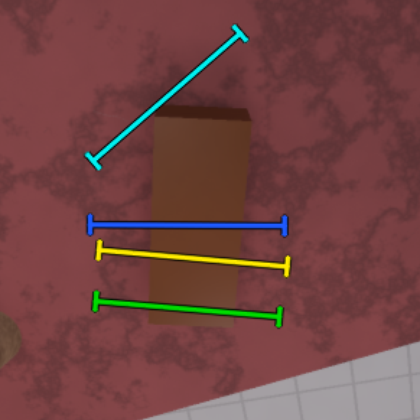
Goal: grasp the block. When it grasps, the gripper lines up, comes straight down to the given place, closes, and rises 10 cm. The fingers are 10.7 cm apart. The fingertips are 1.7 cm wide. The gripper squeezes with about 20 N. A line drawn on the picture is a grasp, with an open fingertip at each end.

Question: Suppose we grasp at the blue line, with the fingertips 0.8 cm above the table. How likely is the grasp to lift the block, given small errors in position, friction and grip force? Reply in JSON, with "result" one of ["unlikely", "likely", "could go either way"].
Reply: {"result": "likely"}
